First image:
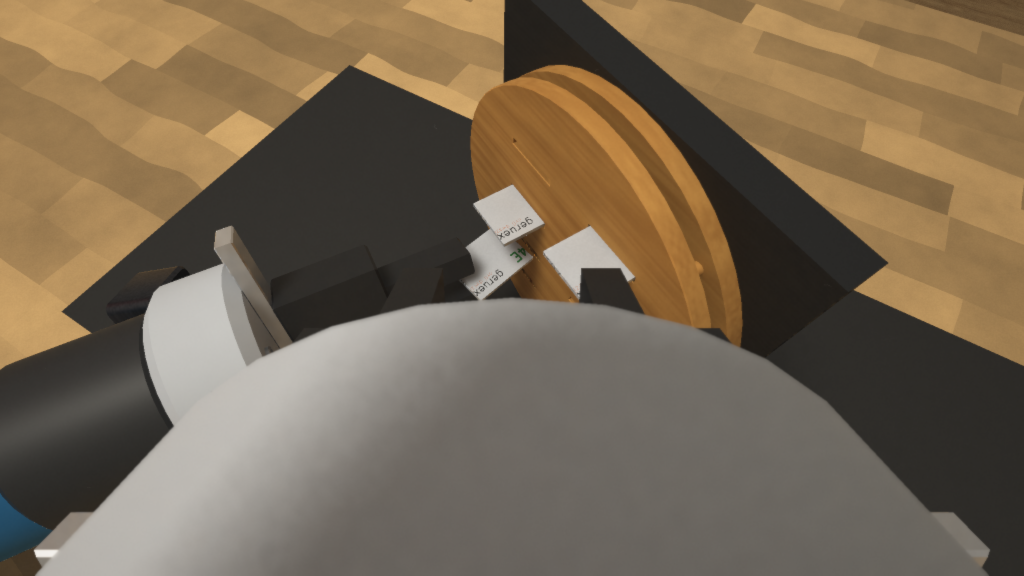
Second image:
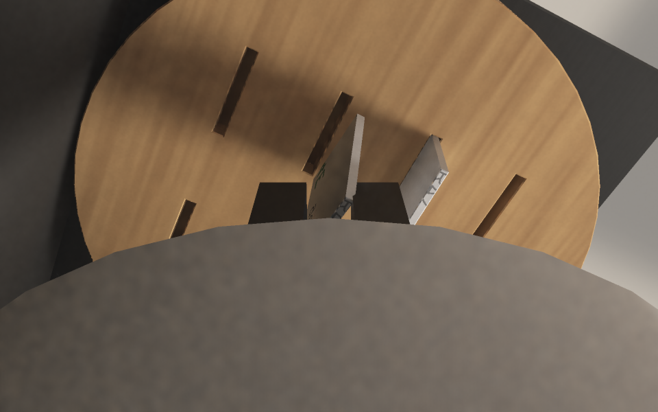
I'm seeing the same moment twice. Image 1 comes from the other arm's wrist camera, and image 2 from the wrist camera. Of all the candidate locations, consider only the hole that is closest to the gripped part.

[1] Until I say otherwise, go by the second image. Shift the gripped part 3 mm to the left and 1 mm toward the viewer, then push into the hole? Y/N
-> No. Swing the gripped part's rear end 3° to the right and 12° toward the viewer, pivoting on its leading end. Roll it 3° anticlockwise, as seen from its rear end. Then make that move, and slide it straight in.
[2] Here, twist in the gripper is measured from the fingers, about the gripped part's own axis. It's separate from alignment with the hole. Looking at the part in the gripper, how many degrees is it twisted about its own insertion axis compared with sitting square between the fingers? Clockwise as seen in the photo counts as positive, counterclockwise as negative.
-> 28°
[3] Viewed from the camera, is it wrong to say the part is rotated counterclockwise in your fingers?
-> Yes
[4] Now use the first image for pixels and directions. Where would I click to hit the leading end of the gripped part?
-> (514, 241)
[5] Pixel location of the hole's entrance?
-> (524, 240)
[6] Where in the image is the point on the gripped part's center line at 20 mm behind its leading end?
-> (482, 266)
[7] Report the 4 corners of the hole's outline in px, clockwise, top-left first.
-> (510, 220), (539, 258), (539, 261), (510, 224)
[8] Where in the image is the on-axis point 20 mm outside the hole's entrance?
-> (488, 259)
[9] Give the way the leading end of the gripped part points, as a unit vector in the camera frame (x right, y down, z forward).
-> [0.71, -0.60, 0.37]
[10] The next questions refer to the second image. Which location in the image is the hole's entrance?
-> (326, 135)
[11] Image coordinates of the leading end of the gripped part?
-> (338, 149)
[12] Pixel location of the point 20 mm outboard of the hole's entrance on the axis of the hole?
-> (322, 168)
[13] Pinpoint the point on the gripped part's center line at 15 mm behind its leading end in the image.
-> (331, 185)
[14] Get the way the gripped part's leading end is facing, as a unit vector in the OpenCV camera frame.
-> [0.11, -0.65, 0.75]
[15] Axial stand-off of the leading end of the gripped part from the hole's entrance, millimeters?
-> 6 mm
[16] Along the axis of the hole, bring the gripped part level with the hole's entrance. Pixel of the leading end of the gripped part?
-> (338, 140)
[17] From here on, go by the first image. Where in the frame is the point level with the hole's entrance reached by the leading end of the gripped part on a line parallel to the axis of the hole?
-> (524, 236)
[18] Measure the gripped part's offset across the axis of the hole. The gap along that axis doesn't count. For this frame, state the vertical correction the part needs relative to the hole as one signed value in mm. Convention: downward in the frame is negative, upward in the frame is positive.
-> -2 mm
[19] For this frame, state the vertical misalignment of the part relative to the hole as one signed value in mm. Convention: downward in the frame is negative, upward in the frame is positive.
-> +2 mm
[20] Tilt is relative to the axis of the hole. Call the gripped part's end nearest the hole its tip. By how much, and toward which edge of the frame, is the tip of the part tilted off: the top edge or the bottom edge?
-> 10° toward the top edge
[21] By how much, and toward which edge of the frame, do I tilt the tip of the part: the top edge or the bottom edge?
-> 10° toward the bottom edge
